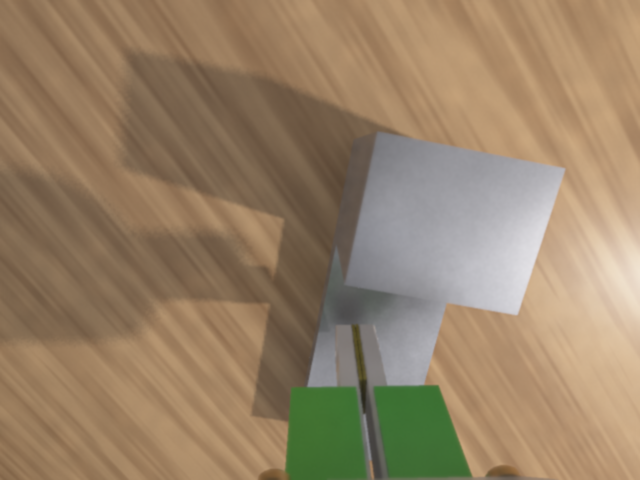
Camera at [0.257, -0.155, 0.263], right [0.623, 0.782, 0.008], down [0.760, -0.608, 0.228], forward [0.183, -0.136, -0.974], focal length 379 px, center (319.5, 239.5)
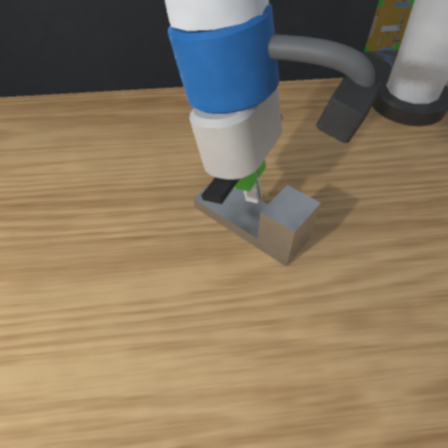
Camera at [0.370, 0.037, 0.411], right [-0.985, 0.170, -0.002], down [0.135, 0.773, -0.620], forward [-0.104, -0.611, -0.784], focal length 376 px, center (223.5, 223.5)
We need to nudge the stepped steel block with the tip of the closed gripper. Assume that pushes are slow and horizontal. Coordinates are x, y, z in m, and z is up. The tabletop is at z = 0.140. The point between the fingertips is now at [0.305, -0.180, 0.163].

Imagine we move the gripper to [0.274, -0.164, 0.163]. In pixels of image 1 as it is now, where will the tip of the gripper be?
[332, 222]

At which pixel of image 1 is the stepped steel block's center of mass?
[396, 273]

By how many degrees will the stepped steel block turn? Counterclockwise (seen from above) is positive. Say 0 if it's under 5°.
-7
